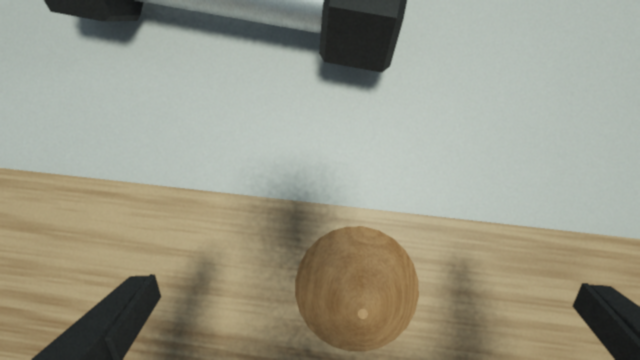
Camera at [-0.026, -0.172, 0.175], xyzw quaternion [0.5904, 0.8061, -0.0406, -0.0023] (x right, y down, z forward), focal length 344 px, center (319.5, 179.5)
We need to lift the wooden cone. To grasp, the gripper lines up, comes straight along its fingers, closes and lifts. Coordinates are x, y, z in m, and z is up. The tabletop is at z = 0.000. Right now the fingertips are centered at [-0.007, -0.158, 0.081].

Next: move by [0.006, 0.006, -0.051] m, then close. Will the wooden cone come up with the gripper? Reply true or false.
false
